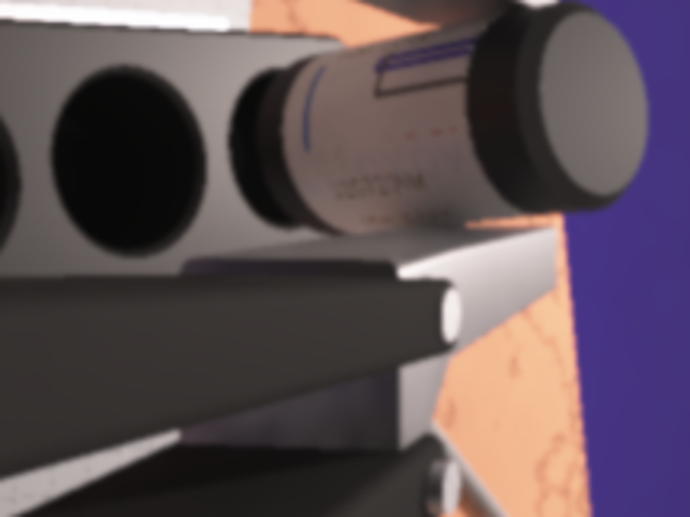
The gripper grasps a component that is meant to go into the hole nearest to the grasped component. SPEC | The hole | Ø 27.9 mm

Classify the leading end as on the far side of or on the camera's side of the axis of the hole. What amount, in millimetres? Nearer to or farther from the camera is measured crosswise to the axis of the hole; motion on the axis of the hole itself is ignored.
3.2 mm to the far side

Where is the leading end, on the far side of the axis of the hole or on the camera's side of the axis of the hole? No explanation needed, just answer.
far side

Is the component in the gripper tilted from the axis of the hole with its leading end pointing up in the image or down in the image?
down

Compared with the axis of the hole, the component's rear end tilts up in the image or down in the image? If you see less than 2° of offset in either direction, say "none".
up

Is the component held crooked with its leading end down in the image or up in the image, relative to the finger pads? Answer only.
down

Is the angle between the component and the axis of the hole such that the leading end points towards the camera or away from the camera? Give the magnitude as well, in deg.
9.4° away

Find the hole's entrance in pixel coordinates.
[135, 161]

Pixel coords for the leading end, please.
[323, 146]

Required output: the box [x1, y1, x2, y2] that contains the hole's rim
[57, 72, 202, 251]

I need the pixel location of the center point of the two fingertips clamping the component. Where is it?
[485, 124]

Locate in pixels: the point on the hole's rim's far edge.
[202, 155]

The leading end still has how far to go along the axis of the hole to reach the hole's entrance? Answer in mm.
33.6 mm

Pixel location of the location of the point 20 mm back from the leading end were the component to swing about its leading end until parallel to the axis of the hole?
[439, 136]

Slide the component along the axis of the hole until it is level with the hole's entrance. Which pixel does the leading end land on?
[151, 161]
